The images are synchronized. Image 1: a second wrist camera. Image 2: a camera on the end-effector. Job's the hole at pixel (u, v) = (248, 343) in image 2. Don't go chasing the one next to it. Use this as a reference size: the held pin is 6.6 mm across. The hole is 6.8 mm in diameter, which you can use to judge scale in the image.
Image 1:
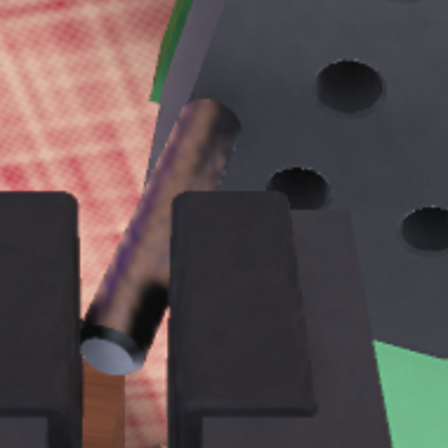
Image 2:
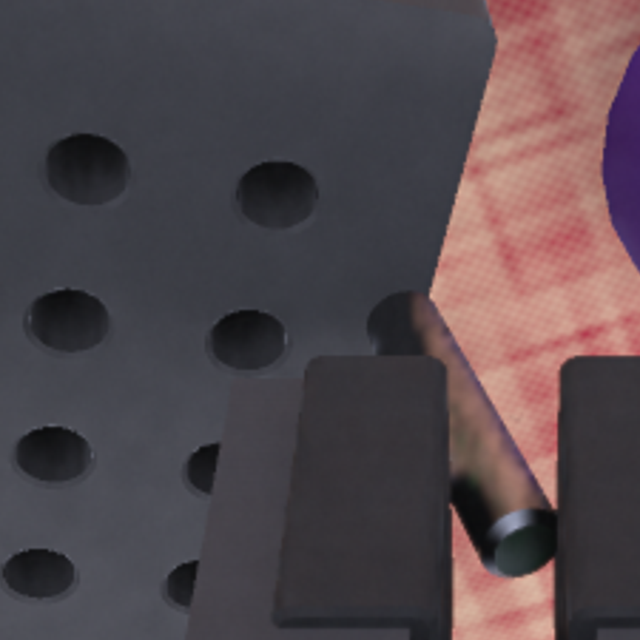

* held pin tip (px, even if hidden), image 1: (213, 118)
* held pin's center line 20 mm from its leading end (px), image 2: (472, 452)
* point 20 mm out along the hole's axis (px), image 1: (342, 227)
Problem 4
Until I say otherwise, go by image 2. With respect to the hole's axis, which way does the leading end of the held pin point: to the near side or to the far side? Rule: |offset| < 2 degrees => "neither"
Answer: far side
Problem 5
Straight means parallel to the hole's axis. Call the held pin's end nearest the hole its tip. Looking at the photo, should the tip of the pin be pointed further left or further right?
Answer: It should be pointed further right.
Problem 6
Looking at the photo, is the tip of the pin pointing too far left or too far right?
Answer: It's pointing too far left.
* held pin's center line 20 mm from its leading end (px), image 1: (150, 258)
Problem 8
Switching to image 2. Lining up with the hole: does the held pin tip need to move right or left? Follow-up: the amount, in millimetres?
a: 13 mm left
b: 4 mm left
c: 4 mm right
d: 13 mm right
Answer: a
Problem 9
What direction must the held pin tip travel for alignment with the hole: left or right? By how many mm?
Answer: left, 13 mm
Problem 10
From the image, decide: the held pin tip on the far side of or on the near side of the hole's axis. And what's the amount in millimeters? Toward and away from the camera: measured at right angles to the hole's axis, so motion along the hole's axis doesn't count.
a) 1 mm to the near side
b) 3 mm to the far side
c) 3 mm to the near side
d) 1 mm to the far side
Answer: c
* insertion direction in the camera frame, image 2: [-0.14, -0.61, 0.78]
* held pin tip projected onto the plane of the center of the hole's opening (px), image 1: (215, 102)
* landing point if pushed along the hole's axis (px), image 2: (397, 301)
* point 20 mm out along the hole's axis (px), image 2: (255, 497)
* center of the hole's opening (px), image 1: (348, 90)
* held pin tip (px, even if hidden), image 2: (399, 318)
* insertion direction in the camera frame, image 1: [0.14, -0.68, 0.72]
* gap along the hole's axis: 2 mm
